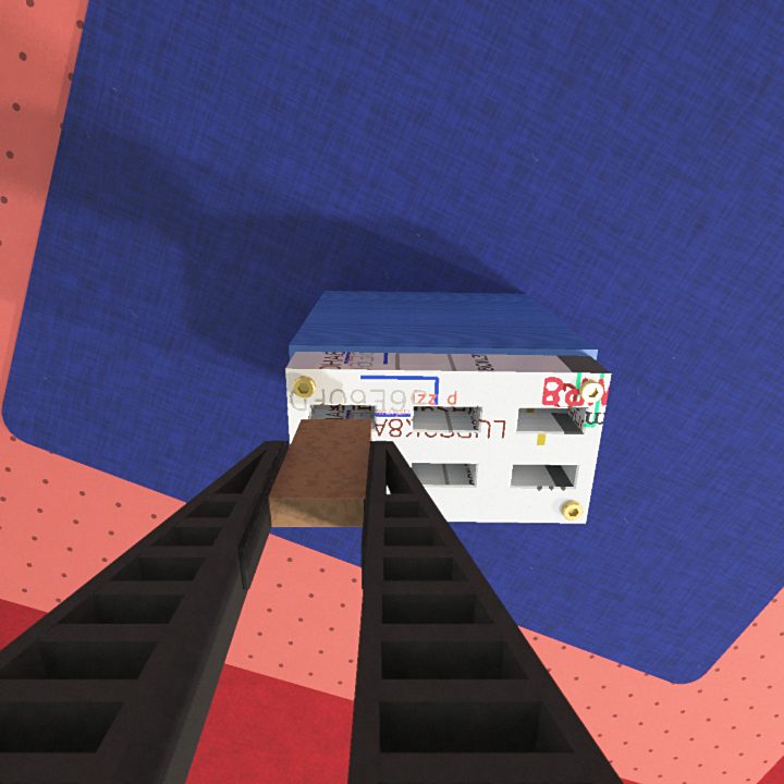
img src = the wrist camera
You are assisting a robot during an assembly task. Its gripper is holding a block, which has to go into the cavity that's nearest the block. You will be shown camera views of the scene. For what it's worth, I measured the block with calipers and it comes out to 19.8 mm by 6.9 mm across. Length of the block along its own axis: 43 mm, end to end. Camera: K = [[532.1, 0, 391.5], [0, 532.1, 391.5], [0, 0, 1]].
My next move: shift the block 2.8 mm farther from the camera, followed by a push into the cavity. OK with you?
Yes. It's already straight, so go ahead.
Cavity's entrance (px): (341, 417)
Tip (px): (336, 430)
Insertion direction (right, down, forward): [0.00, -0.36, 0.93]
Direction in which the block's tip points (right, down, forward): [-0.01, -0.32, 0.95]
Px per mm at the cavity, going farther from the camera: 2.9
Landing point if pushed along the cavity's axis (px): (341, 409)
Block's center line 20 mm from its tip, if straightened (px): (329, 464)
